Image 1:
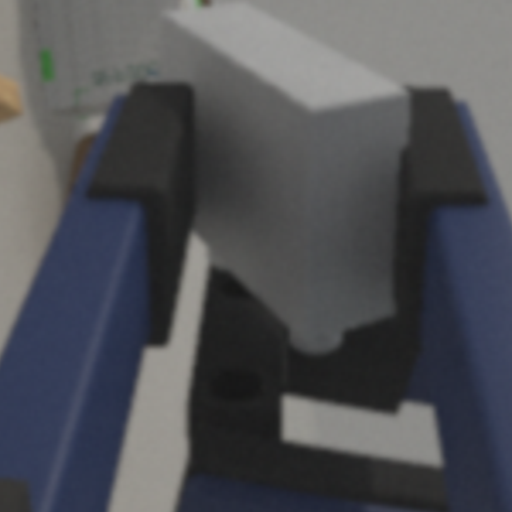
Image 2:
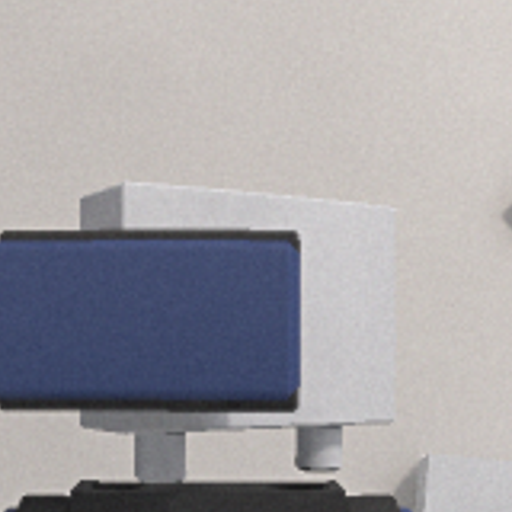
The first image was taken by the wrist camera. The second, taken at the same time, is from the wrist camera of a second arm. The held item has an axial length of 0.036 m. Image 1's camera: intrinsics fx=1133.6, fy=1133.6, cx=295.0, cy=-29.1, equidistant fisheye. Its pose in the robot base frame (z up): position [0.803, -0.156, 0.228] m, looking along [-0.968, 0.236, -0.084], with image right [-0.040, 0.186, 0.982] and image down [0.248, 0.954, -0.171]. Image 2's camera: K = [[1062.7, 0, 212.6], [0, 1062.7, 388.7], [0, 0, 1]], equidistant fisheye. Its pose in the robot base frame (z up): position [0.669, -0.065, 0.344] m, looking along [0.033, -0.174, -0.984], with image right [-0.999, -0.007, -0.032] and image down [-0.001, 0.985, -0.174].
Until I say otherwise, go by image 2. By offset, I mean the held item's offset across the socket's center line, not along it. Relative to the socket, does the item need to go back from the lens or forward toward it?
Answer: Back from the lens, 4 mm.

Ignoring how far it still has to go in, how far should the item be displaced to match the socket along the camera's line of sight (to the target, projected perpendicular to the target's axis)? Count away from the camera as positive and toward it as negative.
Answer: +4 mm

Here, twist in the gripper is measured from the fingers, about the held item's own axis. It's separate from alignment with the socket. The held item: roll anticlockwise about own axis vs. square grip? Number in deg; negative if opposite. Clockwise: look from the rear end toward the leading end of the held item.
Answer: 30

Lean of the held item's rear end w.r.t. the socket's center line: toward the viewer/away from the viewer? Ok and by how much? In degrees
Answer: 0°

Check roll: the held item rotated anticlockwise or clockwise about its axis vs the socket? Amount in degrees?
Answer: 30° anticlockwise

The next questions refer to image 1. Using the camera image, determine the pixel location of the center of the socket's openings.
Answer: (241,328)

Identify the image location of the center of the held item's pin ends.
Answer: (269,299)

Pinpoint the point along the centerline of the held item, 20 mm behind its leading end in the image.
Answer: (271,167)

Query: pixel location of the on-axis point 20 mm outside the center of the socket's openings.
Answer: (241,195)

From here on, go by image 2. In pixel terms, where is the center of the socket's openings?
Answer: (207,486)

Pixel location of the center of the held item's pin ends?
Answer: (243,475)

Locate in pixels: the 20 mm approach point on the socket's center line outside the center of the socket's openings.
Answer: (207,338)

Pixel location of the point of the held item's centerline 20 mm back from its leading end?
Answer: (243,323)

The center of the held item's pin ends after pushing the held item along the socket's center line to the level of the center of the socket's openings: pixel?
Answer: (243,489)

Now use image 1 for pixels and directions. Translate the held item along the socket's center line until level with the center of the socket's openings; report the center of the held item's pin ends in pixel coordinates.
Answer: (269,311)

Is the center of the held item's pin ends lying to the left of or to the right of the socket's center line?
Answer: Right
